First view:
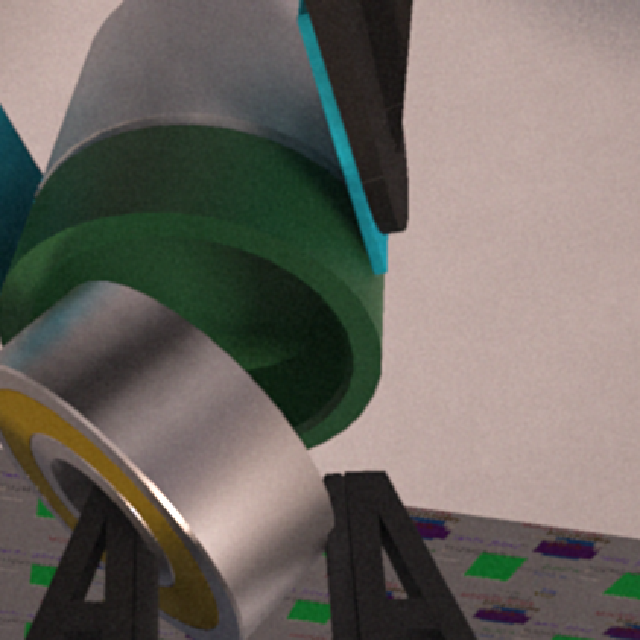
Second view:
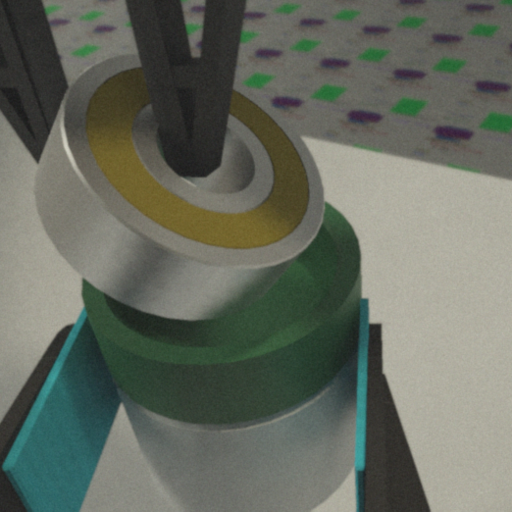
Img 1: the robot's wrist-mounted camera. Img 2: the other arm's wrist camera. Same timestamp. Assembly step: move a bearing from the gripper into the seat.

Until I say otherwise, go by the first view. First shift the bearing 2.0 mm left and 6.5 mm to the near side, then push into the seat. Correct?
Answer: Not yet. That move goes the wrong way. Swing the bearing's back end 33 deg right and 10 deg to the near side, pivoting on its leading end. Move the bearing 2.0 mm left and 6.5 mm to the far side. Then guide it straight in.
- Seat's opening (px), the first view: [183, 358]
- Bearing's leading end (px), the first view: [189, 426]
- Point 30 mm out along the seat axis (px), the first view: [135, 602]
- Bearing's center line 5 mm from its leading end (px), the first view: [154, 459]
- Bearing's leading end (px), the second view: [172, 209]
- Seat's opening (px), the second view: [225, 258]
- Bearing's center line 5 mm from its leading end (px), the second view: [185, 188]
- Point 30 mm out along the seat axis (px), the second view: [191, 85]
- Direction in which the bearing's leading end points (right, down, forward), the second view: [-0.56, 0.55, 0.62]
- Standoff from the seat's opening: 13.5 mm
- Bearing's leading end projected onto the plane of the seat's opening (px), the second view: [189, 280]
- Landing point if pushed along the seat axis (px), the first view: [208, 324]
